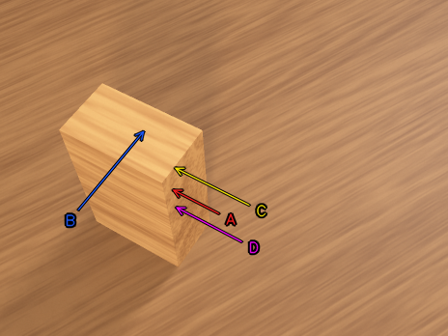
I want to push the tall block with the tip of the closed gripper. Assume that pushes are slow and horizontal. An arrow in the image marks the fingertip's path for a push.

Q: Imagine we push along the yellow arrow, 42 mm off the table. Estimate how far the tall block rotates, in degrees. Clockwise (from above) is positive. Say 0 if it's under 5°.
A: -18
